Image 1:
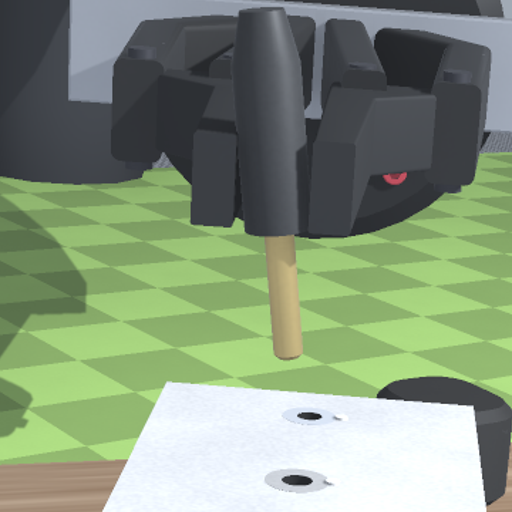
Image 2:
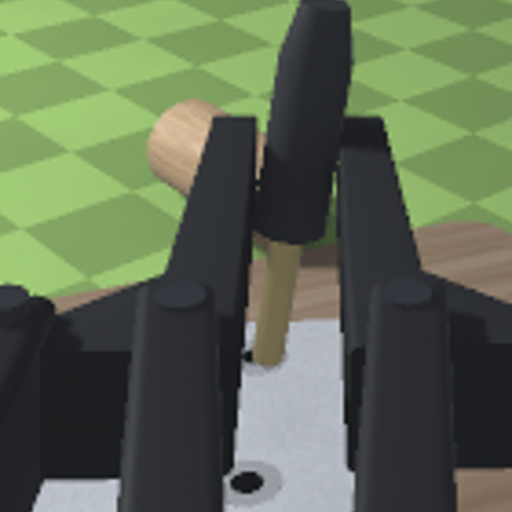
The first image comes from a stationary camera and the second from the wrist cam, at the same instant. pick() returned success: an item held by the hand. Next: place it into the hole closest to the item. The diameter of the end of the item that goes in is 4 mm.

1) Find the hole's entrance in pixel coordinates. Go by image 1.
(297, 480)

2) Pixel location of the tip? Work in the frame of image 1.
(288, 357)

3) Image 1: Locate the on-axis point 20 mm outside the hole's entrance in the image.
(307, 341)

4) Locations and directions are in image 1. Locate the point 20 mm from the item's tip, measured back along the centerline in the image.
(277, 213)

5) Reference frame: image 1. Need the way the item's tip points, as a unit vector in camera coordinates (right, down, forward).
[0.05, 0.96, 0.27]

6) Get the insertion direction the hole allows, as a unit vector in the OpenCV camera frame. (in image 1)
[-0.09, 0.97, 0.23]

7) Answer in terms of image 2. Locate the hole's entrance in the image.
(247, 482)

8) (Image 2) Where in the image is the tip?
(266, 361)

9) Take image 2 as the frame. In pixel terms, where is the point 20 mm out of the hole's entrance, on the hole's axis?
(248, 341)

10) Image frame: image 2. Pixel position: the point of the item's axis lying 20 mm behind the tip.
(291, 212)

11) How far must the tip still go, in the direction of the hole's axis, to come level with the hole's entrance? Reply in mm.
17.5 mm

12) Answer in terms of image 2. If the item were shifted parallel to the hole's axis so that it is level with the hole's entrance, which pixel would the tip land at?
(265, 484)

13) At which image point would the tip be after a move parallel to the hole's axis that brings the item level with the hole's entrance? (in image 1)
(280, 478)

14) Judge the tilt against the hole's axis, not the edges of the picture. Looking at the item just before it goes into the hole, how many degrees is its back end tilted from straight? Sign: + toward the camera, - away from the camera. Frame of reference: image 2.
-2°

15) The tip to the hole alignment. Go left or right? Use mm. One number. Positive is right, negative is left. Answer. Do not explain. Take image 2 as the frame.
-2.3

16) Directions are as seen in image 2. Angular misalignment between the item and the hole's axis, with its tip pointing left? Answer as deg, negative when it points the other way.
8

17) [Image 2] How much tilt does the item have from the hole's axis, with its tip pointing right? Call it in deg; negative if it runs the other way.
-8
